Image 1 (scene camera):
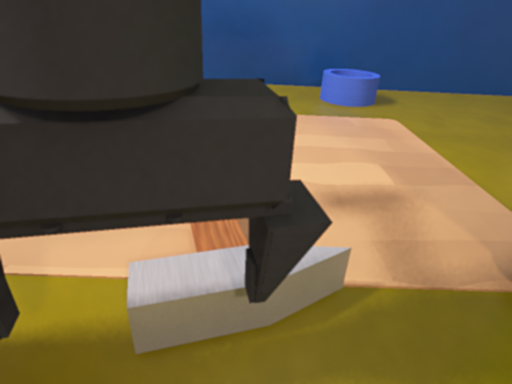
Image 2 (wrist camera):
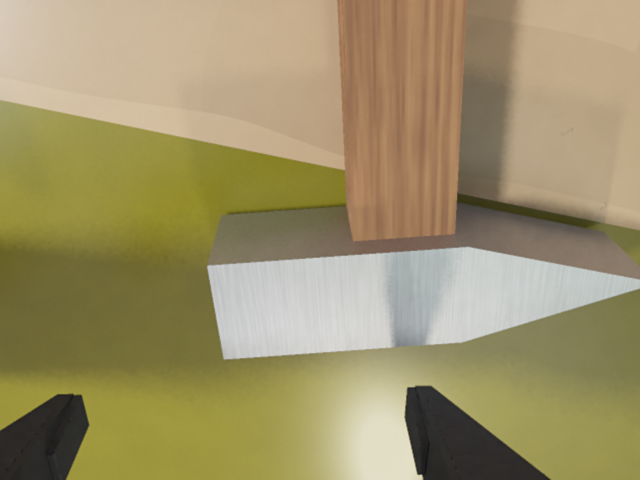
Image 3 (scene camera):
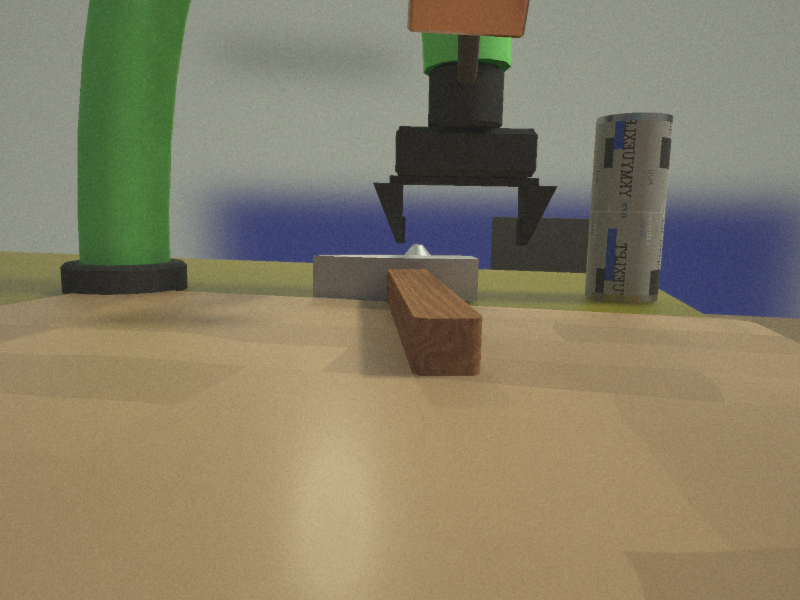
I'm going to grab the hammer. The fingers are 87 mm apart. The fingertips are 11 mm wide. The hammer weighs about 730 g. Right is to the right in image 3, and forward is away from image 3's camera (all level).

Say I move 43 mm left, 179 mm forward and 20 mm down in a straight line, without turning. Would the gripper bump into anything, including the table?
No
